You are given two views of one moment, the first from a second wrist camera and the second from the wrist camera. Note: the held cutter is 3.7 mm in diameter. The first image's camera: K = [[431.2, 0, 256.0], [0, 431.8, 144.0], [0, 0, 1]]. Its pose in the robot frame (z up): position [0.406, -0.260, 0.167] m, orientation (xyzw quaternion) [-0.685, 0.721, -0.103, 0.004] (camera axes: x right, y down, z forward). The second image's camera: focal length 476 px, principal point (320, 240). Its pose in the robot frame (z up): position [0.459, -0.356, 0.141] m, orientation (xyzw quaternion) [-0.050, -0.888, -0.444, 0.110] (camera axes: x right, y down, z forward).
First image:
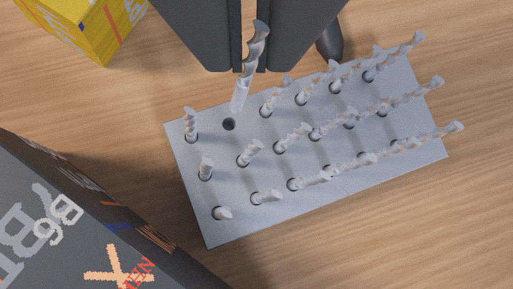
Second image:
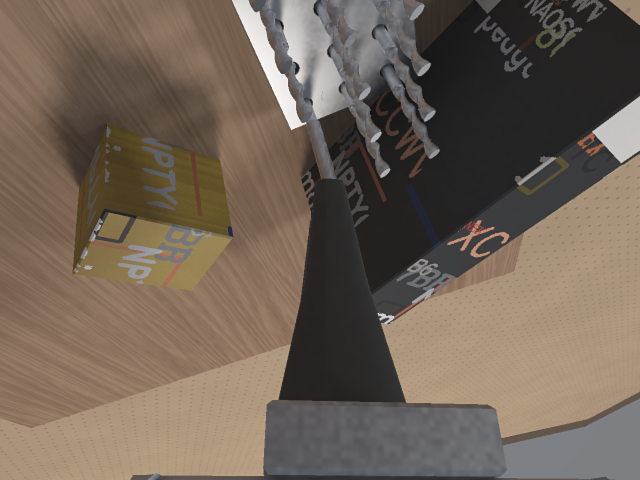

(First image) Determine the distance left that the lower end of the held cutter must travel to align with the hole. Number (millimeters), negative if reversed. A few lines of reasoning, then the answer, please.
Leading end at (235, 108), hole at (229, 123)
Gap along the axis ≈ 26.1 mm
Pushed straight in, it lands at (229, 125)
Its miss has a component of 0.0 px left
Scale that way ≈ 2.81 px/mm
Offset = 0.0 / 2.81 = 0.0 mm
=> 0.0

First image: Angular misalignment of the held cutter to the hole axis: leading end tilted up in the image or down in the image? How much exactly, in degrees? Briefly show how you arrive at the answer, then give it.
Leading end at (235, 108)
50 mm back along its center line: (259, 31)
If it were straight, that would be at (259, 43)
The difference has a component of 12.0 px up in the image
At about 5.17 px/mm, that's 12.0 / 5.17 = 2.3 mm
Its rear end leans asin(2.3 / 50) = 3° that way, so its leading end points down in the image
=> 3° down
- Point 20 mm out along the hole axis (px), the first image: (233, 111)
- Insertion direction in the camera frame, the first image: [-0.14, 0.15, 0.98]
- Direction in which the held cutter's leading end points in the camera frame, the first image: [-0.14, 0.20, 0.97]
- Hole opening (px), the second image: (291, 69)
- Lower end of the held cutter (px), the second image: (313, 124)
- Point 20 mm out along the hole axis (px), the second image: (306, 110)
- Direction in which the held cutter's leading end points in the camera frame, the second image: [-0.19, -0.78, 0.59]
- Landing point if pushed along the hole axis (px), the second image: (293, 69)
